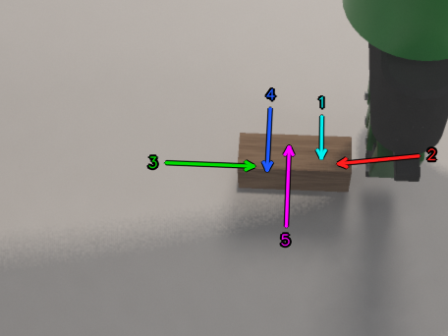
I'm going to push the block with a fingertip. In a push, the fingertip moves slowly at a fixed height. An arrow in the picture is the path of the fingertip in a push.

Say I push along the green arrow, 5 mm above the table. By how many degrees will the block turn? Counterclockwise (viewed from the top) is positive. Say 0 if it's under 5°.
0
